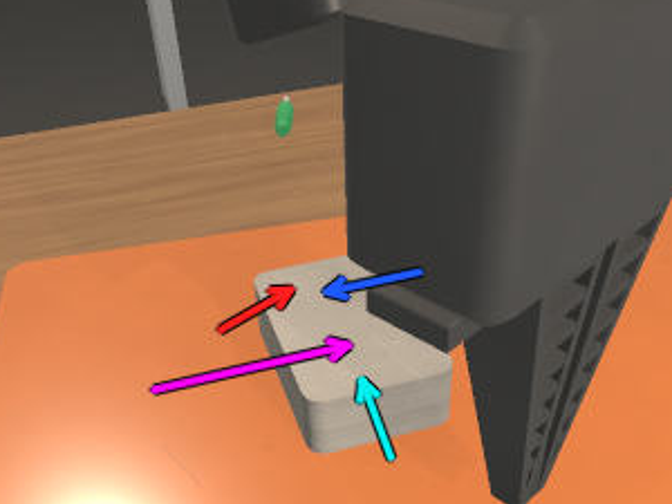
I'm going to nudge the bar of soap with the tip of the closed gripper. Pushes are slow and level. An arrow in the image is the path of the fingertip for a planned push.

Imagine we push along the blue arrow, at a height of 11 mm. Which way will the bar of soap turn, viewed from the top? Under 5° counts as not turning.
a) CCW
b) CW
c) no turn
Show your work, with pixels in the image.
The push goes from (419, 272) to (326, 291).
In the image, it goes mostly left.
The center of mass is at (346, 343).
The push's line passes above the center of mass.
Pushing left, above the center of mass, turns it counterclockwise.
Answer: a
